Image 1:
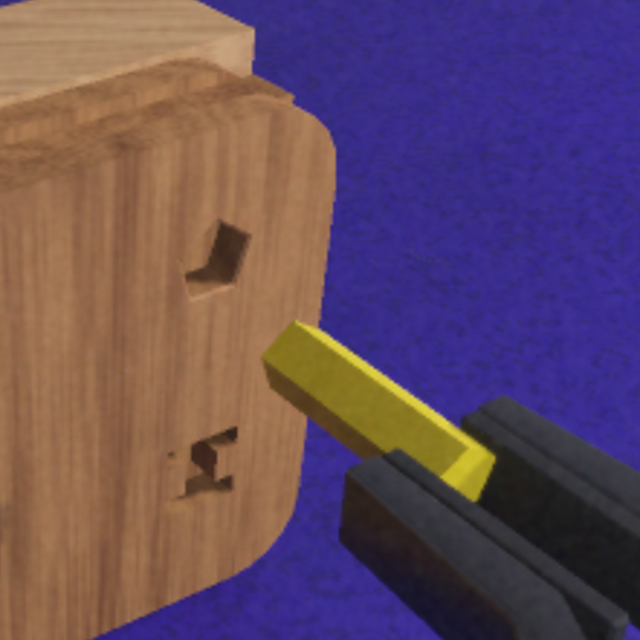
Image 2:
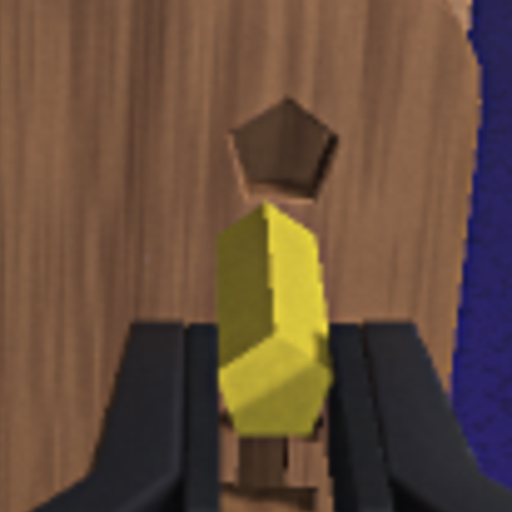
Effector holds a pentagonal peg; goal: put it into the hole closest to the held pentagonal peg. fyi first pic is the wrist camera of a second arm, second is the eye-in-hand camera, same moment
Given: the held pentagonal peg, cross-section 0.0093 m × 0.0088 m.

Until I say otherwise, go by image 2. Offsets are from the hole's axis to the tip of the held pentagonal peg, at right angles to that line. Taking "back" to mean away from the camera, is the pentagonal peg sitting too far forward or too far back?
too far back

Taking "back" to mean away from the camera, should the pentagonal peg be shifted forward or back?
forward

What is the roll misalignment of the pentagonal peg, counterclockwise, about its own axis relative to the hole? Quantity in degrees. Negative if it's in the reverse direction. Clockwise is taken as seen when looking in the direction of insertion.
3

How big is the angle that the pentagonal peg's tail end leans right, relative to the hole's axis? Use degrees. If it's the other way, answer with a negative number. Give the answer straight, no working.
0

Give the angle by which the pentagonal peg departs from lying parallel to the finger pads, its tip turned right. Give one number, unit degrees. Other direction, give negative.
0
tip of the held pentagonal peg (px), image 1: [290, 353]
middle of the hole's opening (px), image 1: [214, 261]
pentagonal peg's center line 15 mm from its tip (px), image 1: [372, 414]
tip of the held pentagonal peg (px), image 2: [265, 250]
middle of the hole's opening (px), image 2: [283, 155]
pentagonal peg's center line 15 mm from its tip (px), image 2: [269, 315]
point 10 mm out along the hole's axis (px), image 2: [287, 187]
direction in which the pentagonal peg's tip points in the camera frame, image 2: [0.01, -0.42, 0.91]
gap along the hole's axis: 19 mm
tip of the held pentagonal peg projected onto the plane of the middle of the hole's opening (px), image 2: [259, 185]
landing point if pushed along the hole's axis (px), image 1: [199, 288]
